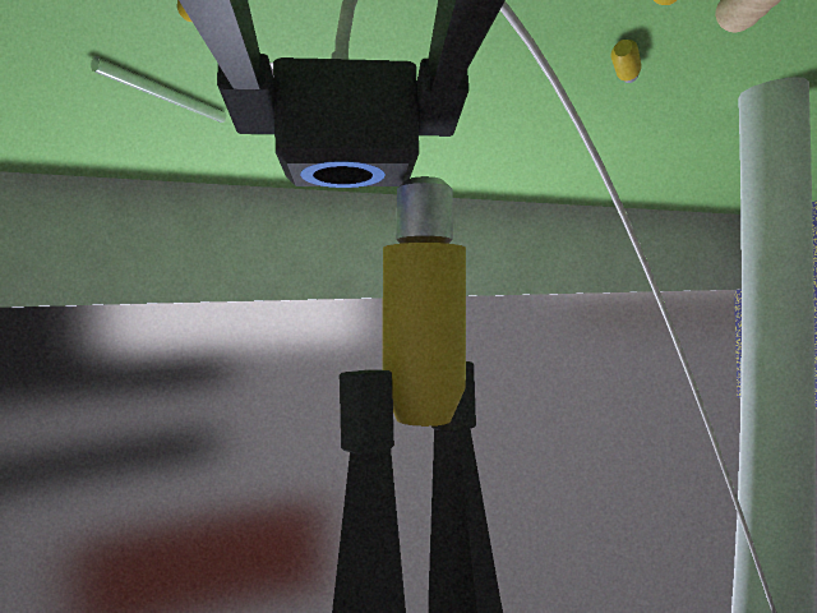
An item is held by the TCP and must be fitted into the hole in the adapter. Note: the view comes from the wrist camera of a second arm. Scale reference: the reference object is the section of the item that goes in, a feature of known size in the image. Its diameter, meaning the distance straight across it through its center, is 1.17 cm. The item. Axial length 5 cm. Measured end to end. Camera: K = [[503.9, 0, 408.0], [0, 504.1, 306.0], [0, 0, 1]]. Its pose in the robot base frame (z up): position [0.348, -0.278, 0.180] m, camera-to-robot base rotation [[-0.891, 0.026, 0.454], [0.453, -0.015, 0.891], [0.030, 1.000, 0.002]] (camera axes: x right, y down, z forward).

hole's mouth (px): [343, 175]
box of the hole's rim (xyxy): [312, 166, 372, 184]
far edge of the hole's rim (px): [345, 184]
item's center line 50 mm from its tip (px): [423, 419]
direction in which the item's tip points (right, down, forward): [0.00, -1.00, 0.01]
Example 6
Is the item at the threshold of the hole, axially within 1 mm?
yes
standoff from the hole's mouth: 0 mm
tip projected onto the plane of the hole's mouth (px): [424, 179]
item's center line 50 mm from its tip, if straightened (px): [432, 421]
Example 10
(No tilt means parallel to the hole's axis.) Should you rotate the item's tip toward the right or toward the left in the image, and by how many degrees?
Toward the left, 2°
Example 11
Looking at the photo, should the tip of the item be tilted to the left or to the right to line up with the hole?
To the left.
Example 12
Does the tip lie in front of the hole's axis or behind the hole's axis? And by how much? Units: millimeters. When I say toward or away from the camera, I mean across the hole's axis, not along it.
behind, 4 mm
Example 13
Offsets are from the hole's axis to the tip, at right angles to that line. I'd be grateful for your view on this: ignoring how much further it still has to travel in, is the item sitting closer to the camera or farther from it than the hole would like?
farther
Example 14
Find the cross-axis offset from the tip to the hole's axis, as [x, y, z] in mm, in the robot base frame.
[12.6, -11.7, -0.2]
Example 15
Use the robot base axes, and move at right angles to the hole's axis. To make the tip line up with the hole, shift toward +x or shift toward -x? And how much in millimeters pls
+x, 13 mm
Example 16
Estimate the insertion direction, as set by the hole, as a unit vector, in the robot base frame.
[0.02, 0.04, -1.00]
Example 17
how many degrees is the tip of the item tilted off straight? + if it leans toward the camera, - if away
+2°
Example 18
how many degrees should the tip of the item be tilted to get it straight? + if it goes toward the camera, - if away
-2°
